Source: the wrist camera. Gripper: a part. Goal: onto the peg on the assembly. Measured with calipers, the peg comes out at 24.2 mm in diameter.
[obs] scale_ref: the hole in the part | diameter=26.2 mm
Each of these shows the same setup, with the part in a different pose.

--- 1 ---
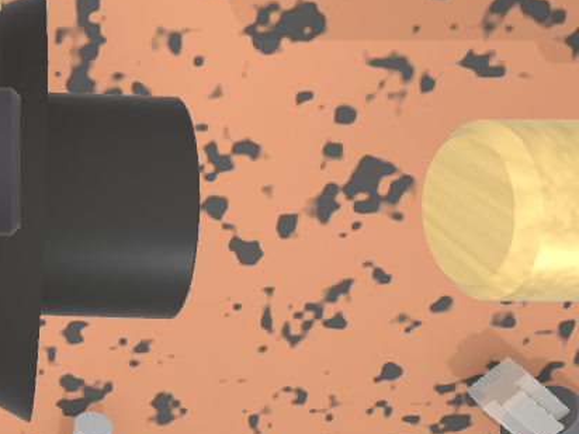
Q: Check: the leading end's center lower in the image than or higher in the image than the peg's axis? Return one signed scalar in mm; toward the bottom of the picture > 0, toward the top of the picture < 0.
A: 0
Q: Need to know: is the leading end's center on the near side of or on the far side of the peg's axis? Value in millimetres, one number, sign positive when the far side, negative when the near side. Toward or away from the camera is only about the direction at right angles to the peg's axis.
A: -3

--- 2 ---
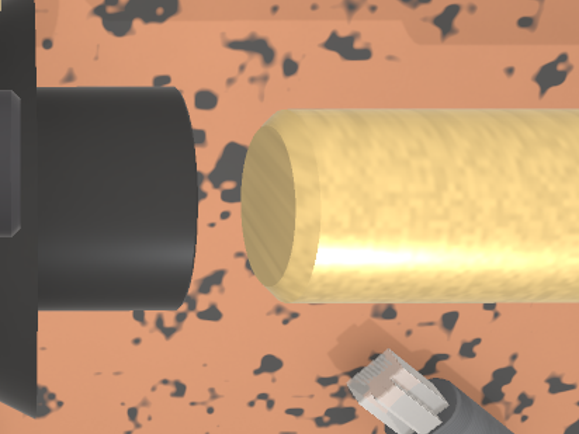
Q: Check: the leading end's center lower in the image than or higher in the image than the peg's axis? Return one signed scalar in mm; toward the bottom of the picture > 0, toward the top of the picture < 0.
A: -1
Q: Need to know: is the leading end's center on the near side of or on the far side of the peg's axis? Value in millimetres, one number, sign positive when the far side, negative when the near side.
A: 2
